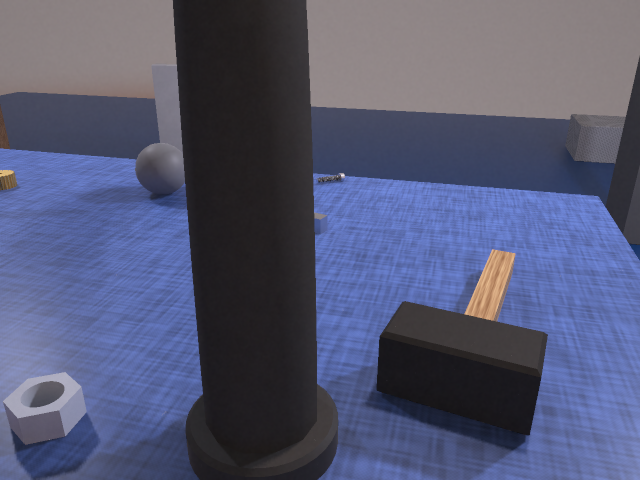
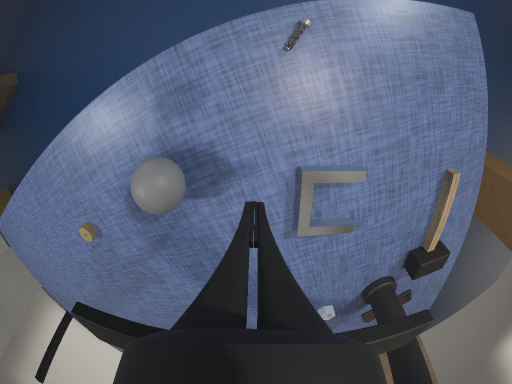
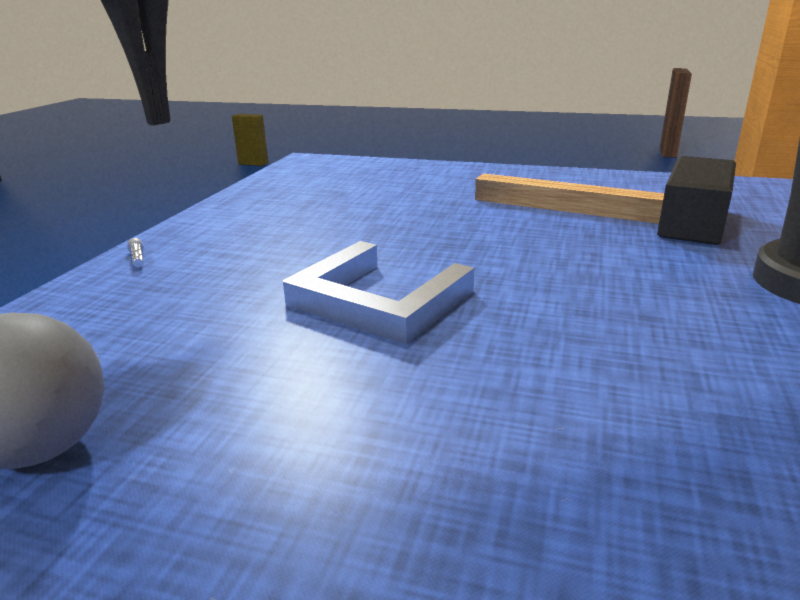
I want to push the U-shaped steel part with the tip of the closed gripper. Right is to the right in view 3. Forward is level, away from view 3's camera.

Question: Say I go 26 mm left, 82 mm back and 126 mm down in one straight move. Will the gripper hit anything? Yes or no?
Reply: Yes
